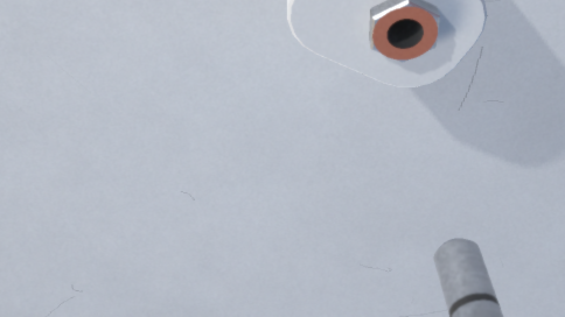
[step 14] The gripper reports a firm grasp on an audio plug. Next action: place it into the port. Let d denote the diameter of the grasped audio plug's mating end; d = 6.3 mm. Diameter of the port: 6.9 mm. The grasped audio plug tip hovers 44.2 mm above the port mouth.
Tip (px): (454, 248)
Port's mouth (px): (405, 33)
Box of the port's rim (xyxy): [386, 18, 423, 48]
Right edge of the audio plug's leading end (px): (470, 244)
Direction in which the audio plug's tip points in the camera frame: [-0.13, -0.55, 0.83]
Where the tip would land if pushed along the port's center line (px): (406, 52)
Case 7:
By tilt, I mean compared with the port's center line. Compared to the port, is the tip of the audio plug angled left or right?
Left.
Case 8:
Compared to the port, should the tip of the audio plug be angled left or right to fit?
Right.
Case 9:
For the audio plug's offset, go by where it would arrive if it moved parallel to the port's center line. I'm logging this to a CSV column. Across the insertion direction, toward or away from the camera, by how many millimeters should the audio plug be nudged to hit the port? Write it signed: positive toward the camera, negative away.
4.2
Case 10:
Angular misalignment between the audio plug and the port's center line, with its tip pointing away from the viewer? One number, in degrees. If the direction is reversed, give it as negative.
-1
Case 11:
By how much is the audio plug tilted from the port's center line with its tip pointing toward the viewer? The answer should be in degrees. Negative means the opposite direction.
+1
